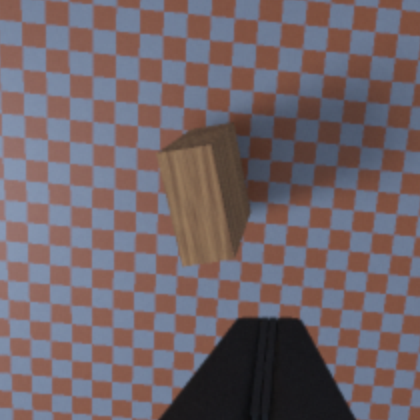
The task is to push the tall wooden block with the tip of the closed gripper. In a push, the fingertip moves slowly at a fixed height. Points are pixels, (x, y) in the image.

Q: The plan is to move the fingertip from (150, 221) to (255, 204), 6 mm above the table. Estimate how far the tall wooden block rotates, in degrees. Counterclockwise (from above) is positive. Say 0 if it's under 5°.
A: 51
